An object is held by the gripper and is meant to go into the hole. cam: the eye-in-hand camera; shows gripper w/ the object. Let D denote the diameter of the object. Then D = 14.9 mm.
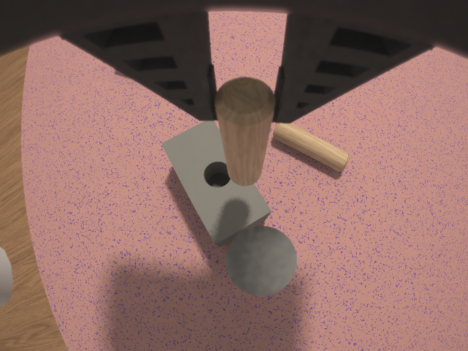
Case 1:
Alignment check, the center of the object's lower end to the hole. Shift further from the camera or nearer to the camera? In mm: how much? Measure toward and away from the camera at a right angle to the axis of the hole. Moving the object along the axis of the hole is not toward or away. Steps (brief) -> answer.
Leading end at [244, 171], hole at [217, 174]
Gap along the axis ≈ 25.9 mm
Pushed straight in, it lands at [243, 187]
Its miss has a component of 15.2 px nearer to the camera
Scale that way ≈ 1.74 px/mm
Offset = 15.2 / 1.74 = 8.7 mm
Answer: Further, 8.7 mm
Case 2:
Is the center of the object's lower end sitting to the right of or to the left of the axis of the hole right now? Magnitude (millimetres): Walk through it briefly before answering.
Leading end at [244, 171], hole at [217, 174]
Gap along the axis ≈ 25.9 mm
Pushed straight in, it lands at [243, 187]
Its miss has a component of 24.7 px to the right
Scale that way ≈ 1.83 px/mm
Offset = 24.7 / 1.83 = 13.5 mm
Answer: Right, 13.5 mm
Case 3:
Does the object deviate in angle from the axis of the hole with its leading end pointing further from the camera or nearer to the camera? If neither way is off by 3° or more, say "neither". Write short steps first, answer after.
If it were straight, the object would be seen about 20° from end-on
It's seen about 19° from end-on
Its tail end leans 20 - 19 = 1° nearer to the camera, so its leading end points further from the camera
Answer: neither
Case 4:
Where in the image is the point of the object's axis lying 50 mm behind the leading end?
[245, 109]
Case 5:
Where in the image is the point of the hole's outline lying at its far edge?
[216, 161]
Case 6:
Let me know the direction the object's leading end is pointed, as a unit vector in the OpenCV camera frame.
[0.02, 0.31, 0.95]
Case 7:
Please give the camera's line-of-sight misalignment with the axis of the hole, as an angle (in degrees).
20°
